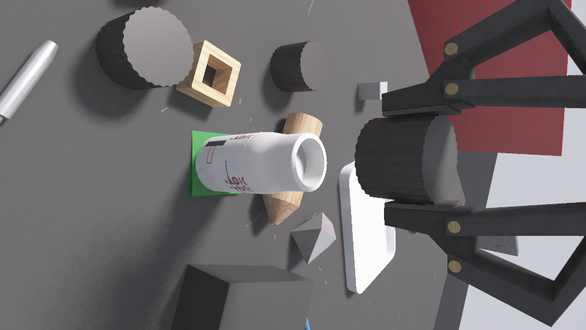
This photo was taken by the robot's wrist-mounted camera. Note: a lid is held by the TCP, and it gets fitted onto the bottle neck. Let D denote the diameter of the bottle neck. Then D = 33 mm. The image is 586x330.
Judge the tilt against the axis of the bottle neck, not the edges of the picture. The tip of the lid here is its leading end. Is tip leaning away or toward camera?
away

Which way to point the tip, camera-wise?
Toward the camera.

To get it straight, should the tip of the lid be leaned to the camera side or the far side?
Lean it 5° to the camera side.

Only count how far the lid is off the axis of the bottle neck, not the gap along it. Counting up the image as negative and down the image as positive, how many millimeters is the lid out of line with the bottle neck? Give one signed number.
-2 mm

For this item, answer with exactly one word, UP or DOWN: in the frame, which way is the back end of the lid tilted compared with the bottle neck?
DOWN

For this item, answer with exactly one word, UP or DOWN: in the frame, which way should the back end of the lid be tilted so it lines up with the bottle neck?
UP

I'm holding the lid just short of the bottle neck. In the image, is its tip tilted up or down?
Up
